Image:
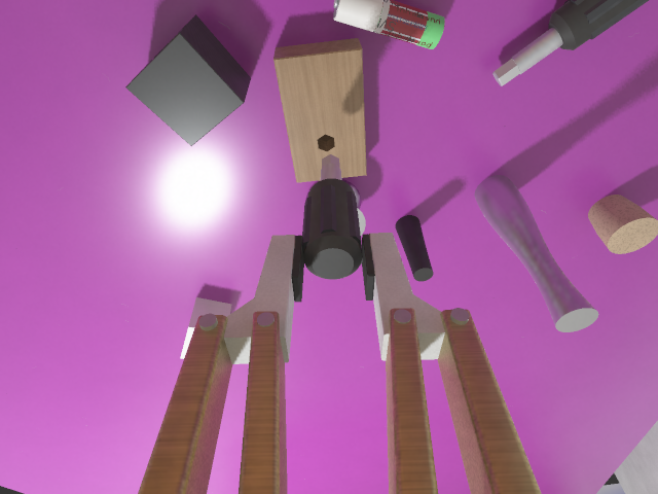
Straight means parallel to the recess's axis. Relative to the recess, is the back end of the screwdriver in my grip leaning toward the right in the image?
No

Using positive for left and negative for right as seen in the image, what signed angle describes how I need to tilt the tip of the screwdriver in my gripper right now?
2°

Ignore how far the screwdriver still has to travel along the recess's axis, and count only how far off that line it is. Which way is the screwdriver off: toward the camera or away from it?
Toward the camera, 1.8 mm.

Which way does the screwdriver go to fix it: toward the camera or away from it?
Away from the camera, 1.8 mm.

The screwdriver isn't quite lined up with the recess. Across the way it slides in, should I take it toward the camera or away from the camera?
away

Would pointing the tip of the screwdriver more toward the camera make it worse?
No

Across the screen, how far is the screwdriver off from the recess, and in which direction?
1.3 mm to the right

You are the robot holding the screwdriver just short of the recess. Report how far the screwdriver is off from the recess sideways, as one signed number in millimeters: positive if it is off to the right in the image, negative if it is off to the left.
+1.3 mm
